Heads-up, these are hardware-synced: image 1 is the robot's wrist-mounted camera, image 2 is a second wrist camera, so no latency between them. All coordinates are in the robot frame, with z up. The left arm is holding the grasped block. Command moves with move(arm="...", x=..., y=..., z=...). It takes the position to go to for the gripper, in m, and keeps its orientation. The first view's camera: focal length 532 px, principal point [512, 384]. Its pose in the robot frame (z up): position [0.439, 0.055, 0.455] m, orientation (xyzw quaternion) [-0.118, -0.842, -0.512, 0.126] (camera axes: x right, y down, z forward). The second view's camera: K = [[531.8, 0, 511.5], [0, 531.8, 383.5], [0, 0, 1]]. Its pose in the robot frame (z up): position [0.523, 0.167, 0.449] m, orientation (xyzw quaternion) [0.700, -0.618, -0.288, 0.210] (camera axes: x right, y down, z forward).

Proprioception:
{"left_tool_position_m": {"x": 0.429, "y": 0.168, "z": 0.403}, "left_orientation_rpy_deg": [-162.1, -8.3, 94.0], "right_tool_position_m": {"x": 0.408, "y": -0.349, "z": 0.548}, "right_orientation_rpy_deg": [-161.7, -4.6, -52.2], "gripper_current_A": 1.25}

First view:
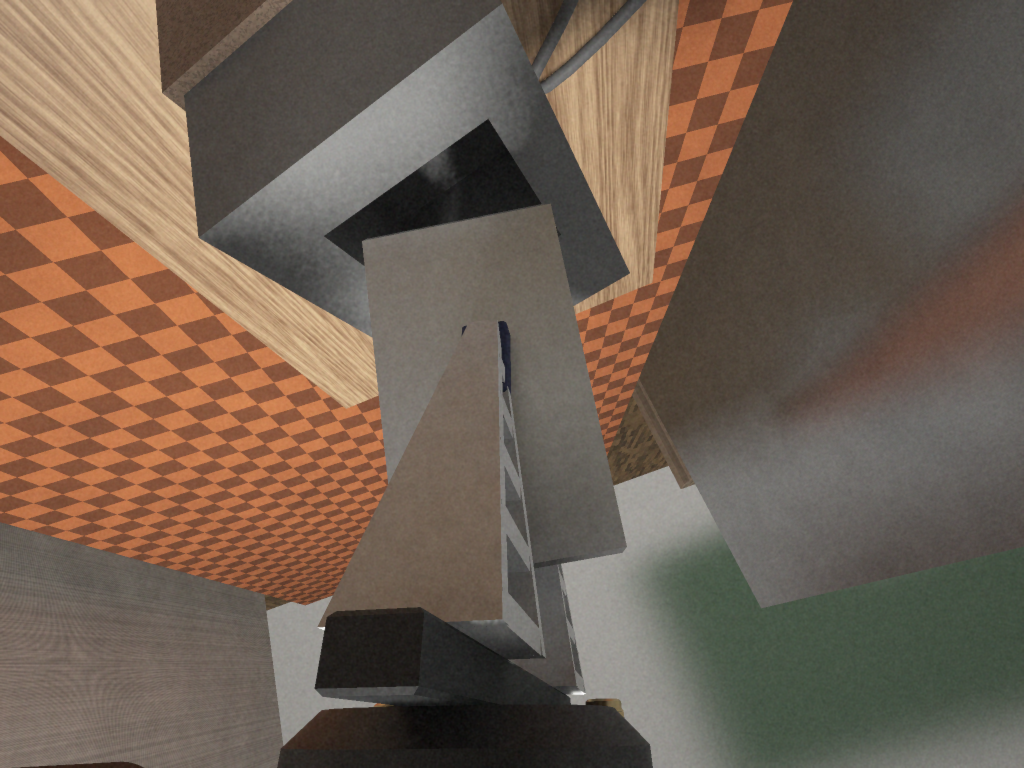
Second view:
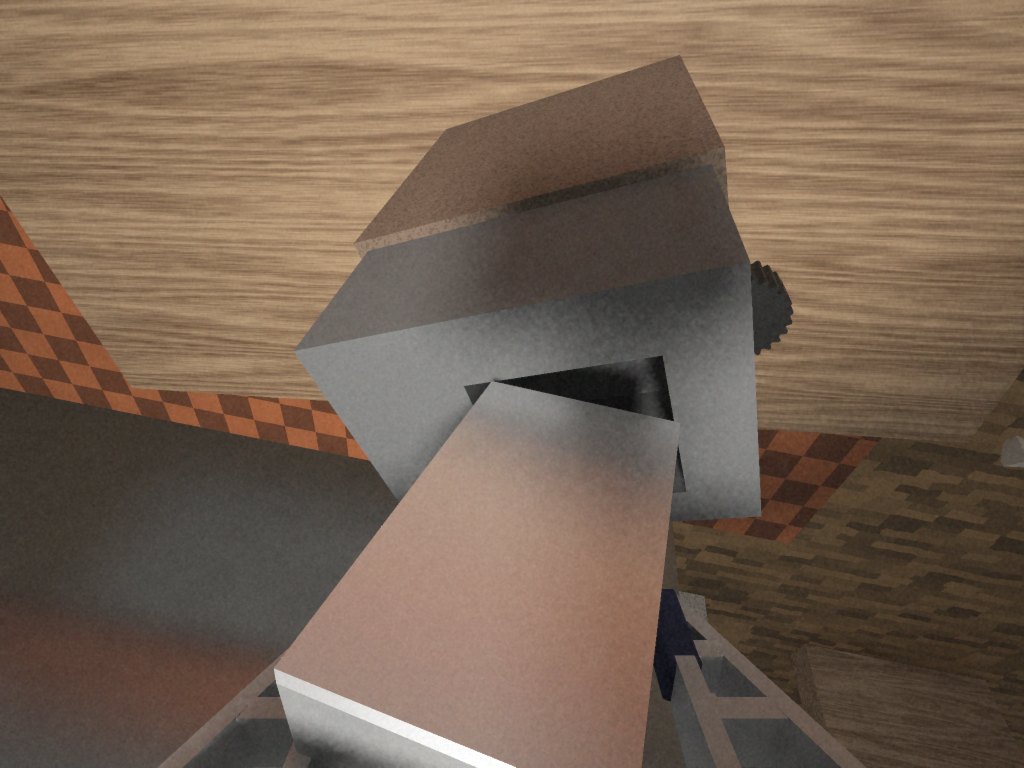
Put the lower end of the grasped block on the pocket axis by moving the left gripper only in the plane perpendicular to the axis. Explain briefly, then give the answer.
Now at {"x": 0.429, "y": 0.168, "z": 0.403}
Move by {"x": 0.001, "y": -0.001, "z": 0.000}
x: 0.429 + 0.001 = 0.430
y: 0.168 - 0.001 = 0.167
z: 0.403 + 0.000 = 0.403
Answer: move(arm="left", x=0.430, y=0.167, z=0.403)

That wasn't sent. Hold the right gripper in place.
move(arm="right", x=0.408, y=-0.349, z=0.548)
